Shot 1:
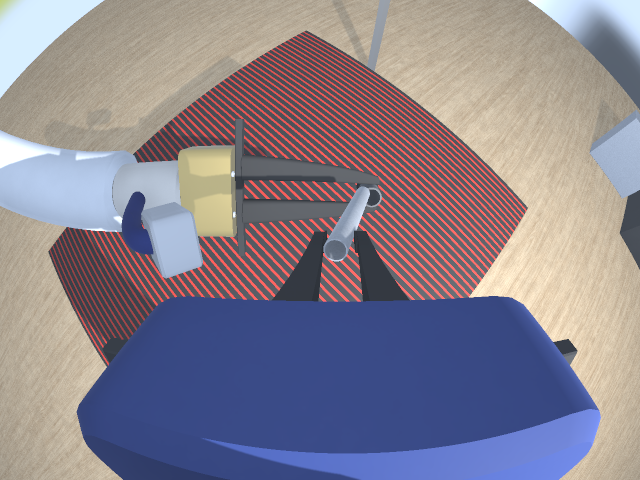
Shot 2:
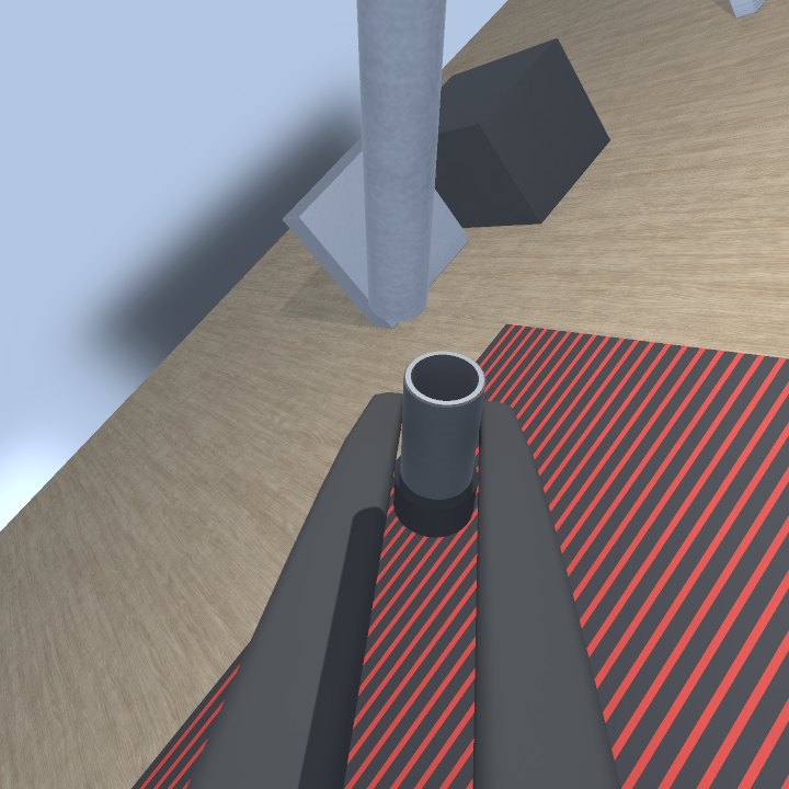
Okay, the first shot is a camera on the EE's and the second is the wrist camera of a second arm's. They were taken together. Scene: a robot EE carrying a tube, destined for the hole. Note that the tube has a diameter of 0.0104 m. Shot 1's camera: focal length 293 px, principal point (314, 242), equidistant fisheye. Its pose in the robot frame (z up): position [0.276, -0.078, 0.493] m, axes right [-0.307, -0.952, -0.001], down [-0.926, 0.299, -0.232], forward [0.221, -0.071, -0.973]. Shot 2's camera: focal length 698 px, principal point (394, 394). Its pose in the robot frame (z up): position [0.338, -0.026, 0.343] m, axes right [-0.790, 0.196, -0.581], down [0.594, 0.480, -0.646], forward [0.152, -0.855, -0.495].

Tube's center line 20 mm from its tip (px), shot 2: (399, 209)
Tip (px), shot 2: (397, 299)
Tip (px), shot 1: (362, 193)
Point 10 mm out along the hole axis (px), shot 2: (448, 340)
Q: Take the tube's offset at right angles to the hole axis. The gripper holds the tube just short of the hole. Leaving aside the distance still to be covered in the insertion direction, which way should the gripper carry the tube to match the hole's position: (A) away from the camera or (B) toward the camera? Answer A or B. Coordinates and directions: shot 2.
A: A
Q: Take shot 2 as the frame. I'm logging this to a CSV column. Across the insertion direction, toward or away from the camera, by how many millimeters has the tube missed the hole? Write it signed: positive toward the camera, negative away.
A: 10
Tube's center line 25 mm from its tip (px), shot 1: (358, 201)
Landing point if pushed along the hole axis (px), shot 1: (360, 185)
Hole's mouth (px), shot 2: (444, 376)
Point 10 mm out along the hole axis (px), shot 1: (373, 200)
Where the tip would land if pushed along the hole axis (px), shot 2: (395, 408)
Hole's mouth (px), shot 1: (371, 197)
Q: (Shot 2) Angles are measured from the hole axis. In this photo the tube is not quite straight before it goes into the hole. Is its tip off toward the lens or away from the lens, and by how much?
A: Away from the lens, 11°
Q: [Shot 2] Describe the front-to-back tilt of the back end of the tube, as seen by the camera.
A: Leaning toward the camera
